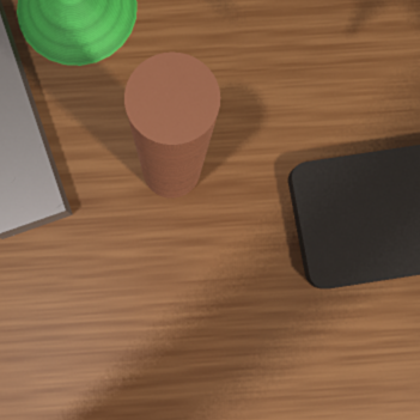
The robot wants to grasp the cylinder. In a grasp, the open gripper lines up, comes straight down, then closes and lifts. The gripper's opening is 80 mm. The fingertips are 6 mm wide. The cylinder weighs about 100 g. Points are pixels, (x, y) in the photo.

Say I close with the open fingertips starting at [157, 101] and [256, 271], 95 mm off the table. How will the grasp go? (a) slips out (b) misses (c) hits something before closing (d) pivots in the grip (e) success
c
